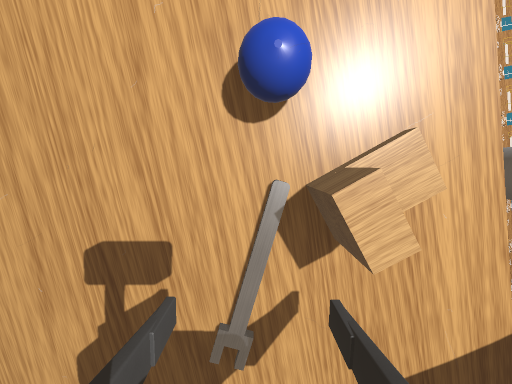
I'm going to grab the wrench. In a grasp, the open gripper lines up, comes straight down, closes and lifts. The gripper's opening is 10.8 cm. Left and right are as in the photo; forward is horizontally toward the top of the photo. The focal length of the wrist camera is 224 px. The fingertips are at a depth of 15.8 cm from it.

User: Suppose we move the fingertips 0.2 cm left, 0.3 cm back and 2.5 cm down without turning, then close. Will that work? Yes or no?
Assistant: No
